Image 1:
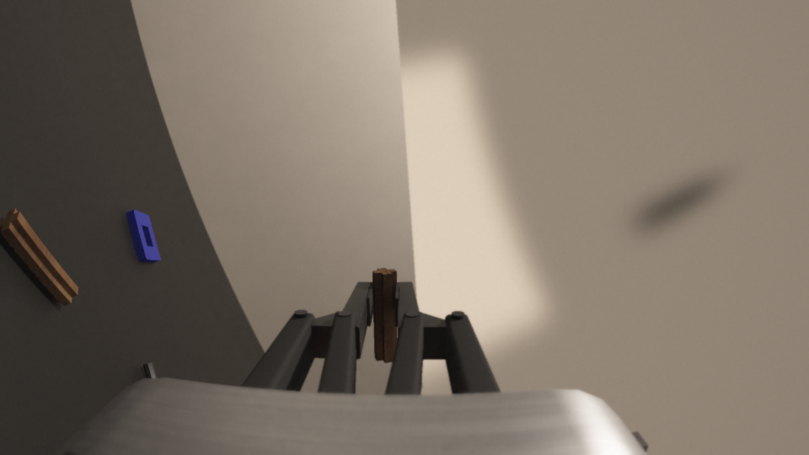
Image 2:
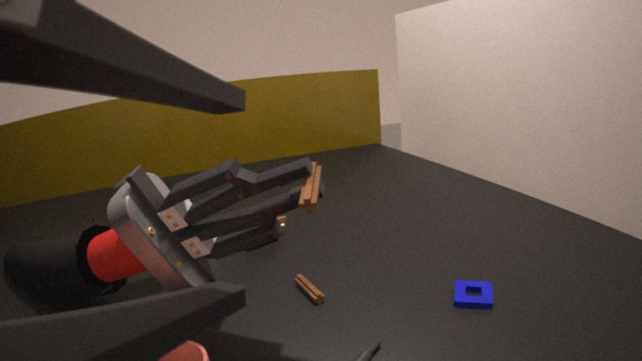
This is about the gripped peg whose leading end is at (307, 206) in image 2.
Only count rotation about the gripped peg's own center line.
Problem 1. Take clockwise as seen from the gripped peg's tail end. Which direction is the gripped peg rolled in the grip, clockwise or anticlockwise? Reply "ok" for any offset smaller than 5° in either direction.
Anticlockwise
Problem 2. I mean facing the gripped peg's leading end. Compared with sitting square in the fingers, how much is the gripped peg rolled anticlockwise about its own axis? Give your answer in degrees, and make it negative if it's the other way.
-19
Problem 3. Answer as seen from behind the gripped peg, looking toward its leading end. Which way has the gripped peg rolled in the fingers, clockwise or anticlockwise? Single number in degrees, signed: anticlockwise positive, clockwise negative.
19
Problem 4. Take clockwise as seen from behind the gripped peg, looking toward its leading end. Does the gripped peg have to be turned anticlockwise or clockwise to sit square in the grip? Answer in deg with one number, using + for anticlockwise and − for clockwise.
-19
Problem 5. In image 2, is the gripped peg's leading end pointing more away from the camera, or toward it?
Toward
